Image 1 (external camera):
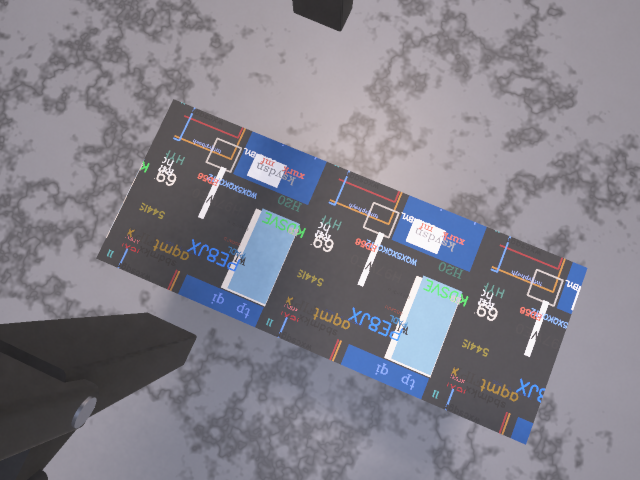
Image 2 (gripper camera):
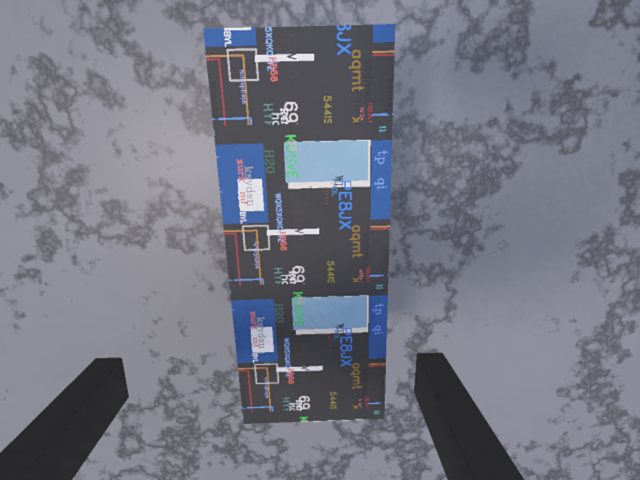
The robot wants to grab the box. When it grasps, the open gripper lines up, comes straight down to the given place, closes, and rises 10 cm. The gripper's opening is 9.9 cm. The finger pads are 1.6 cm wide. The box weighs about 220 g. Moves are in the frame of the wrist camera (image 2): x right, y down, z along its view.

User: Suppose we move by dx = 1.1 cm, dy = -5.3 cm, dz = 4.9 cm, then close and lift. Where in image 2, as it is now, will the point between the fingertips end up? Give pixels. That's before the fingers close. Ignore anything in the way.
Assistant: [308, 225]

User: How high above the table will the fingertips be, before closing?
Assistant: 5.5 cm

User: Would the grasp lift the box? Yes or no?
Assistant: Yes

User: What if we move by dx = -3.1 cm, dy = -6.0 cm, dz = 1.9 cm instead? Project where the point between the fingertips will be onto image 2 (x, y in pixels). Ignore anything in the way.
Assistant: [197, 205]

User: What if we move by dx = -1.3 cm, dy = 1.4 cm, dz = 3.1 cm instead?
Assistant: [251, 381]

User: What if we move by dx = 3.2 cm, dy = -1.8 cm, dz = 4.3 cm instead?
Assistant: [354, 303]
